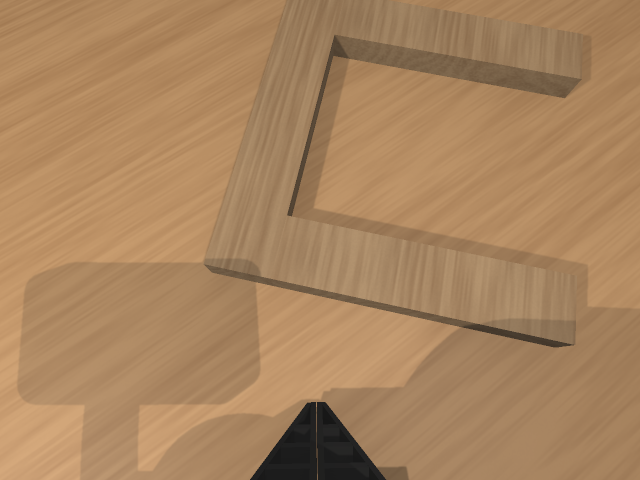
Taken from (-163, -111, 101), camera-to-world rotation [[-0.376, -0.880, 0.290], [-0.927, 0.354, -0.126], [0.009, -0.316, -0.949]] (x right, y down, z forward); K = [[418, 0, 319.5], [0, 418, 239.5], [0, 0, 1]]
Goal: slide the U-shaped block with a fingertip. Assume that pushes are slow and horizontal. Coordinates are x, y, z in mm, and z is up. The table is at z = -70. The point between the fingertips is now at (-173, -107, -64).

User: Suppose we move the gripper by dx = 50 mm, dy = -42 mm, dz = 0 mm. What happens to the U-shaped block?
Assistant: It slides along with almost no turn.
